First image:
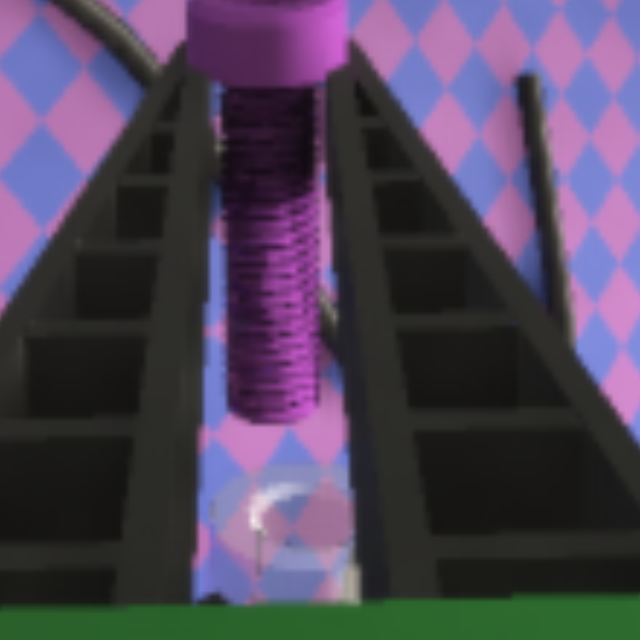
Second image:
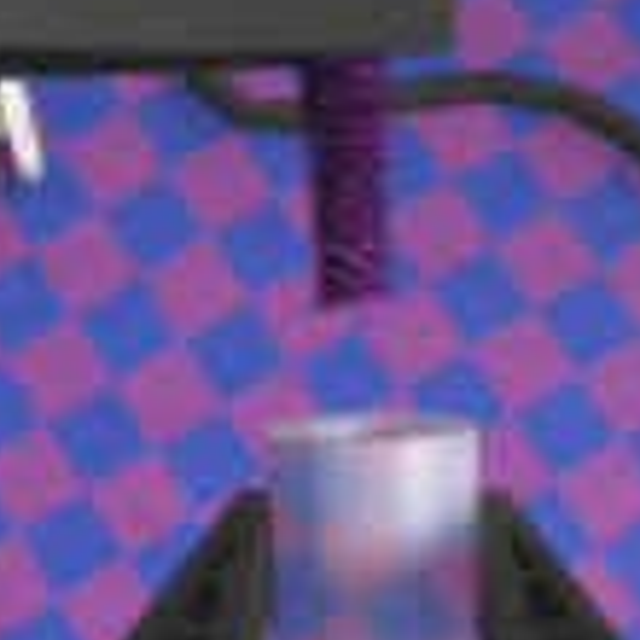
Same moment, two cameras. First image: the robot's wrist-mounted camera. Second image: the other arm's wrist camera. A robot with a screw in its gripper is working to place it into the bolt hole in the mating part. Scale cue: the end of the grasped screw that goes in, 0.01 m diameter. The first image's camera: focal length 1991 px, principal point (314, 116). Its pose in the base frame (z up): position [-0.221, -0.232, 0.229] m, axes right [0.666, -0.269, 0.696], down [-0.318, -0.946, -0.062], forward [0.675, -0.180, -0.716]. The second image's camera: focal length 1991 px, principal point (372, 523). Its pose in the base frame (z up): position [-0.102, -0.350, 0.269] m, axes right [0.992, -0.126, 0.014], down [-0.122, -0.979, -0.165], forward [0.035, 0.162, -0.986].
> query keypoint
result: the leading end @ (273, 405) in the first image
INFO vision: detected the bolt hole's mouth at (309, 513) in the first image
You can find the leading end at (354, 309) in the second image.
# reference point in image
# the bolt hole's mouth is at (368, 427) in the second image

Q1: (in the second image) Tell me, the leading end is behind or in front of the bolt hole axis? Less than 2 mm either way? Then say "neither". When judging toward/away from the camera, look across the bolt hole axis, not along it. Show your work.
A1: The second image: leading end at (354, 309), bolt hole at (368, 427)
The first image: leading end at (273, 405), bolt hole at (309, 513)
Let g be the gap along the axis, d the offset away from the second image's camera, and s the offset to the right in the second image
s ≈ -1.1 mm
In the second image it looks 11.7 mm out along the axis: 0.99 g + 0.14 d = 11.7
In the first image it looks -4.4 mm across the axis (right is positive): -0.73 d + 0.68 s = -4.4
Solving: g = 11.1 mm, d = 5.0 mm
Answer: Behind

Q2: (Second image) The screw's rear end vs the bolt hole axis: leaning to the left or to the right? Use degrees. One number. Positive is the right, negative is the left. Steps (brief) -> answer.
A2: Leading end at (354, 309)
20 mm back along its center line: (344, 105)
If it were straight, that would be at (348, 104)
The difference has a component of 4.4 px to the left
At about 10.19 px/mm, that's 4.4 / 10.19 = 0.4 mm
Its rear end leans asin(0.4 / 20) = 1° that way, so its leading end points to the right
Answer: -1

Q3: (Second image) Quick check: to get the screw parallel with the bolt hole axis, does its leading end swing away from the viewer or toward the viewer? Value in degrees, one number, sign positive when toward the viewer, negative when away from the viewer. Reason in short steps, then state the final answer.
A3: If it were straight, the screw would be seen about 85° from end-on
It's seen about 89° from end-on
Its rear end leans 89 - 85 = 4° away from the viewer, so its leading end points toward the viewer
Answer: -4

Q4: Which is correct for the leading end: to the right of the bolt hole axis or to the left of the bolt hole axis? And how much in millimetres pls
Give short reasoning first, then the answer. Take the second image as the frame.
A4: Leading end at (354, 309), bolt hole at (368, 427)
Gap along the axis ≈ 11.1 mm
Pushed straight in, it lands at (357, 420)
Its miss has a component of 10.8 px to the left
Scale that way ≈ 10.04 px/mm
Offset = 10.8 / 10.04 = 1.1 mm
Answer: Left, 1.1 mm

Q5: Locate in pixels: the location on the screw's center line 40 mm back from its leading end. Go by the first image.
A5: (266, 34)

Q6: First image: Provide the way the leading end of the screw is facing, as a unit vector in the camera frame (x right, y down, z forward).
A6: [0.01, 0.94, 0.33]

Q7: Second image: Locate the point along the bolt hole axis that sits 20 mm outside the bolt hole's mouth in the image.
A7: (363, 221)

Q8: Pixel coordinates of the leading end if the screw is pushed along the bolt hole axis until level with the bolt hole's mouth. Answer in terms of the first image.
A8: (268, 498)

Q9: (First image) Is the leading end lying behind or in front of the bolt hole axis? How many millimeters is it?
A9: Behind, 2.6 mm

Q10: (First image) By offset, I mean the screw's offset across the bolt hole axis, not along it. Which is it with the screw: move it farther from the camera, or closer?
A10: Move it closer to the camera, 2.6 mm.
